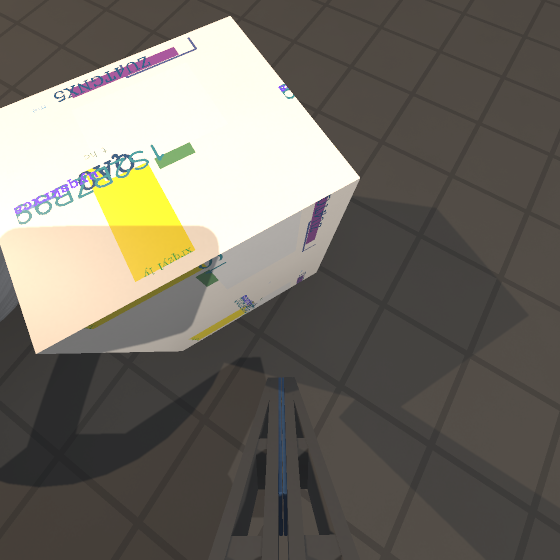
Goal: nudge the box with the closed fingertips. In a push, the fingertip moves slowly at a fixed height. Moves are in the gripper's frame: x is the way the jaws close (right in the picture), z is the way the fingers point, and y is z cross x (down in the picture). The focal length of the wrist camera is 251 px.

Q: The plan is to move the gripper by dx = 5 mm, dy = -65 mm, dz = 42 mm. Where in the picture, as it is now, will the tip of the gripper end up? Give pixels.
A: (289, 208)

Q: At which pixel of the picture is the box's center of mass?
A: (200, 224)

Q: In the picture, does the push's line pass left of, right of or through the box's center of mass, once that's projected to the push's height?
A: Right of it

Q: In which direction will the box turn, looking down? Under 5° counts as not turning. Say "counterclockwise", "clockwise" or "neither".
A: counterclockwise
